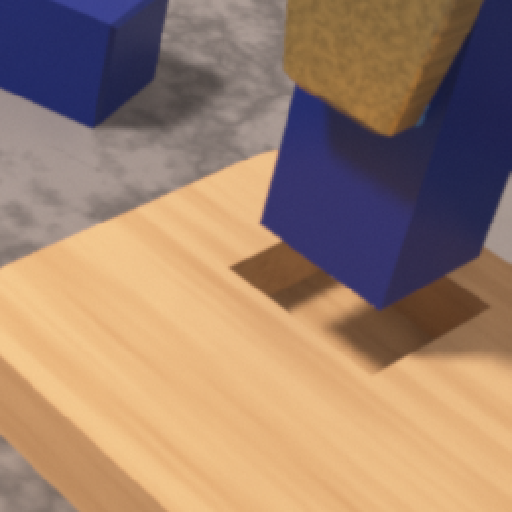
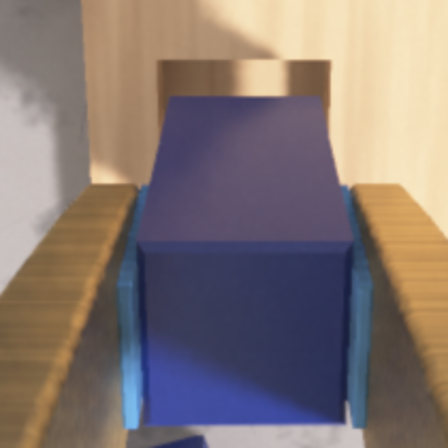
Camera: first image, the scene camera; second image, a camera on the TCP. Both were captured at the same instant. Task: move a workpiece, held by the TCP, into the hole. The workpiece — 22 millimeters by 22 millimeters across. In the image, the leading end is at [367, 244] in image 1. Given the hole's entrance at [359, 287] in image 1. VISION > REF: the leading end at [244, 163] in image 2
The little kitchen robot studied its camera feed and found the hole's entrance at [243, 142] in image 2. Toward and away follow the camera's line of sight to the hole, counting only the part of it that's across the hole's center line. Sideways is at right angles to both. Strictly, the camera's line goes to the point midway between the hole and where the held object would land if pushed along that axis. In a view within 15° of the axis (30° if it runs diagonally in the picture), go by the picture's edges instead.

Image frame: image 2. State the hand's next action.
It's lined up and straight, so push it straight in.
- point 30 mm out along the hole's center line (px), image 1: [413, 117]
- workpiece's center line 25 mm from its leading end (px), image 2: [244, 231]
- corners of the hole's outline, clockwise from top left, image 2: [156, 60], [331, 60], [326, 220], [161, 220]
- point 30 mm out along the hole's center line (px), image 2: [243, 218]
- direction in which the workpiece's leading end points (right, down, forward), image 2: [0.00, -0.35, 0.94]
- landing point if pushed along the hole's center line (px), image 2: [244, 147]
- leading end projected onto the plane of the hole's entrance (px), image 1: [354, 284]

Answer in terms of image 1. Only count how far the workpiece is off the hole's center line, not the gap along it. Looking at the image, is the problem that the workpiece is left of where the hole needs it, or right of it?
It's left of it.

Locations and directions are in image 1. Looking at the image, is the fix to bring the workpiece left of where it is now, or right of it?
The fix is to bring it right.
